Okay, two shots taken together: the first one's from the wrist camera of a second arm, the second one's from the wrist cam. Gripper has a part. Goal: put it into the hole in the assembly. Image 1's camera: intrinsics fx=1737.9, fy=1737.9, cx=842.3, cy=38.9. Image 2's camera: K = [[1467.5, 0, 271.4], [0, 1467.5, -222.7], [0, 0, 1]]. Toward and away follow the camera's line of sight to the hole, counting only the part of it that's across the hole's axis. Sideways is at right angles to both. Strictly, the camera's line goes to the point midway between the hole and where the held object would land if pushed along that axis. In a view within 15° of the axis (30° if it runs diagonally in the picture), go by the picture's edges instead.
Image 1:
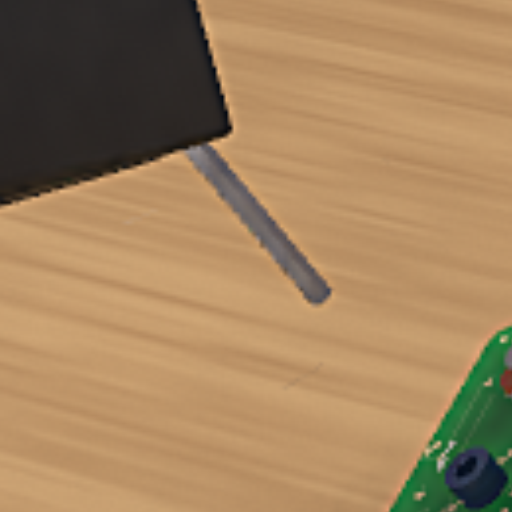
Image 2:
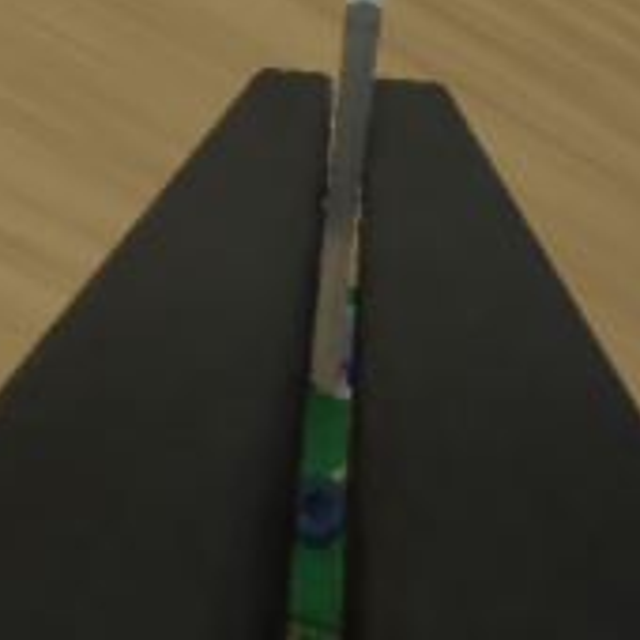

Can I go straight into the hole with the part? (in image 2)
Not yet. Turn the part 11° clockwise, as seen from its tail end. Then push it straight in.
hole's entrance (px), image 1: [466, 466]
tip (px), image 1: [322, 297]
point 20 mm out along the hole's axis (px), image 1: [377, 364]
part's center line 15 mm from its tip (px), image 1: [248, 209]
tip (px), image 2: [323, 373]
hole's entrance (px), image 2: [317, 504]
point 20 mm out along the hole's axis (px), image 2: [321, 428]
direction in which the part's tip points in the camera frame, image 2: [-0.03, 0.73, 0.68]
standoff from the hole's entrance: 32 mm
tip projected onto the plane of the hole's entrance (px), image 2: [315, 500]
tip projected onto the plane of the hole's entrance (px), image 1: [465, 464]
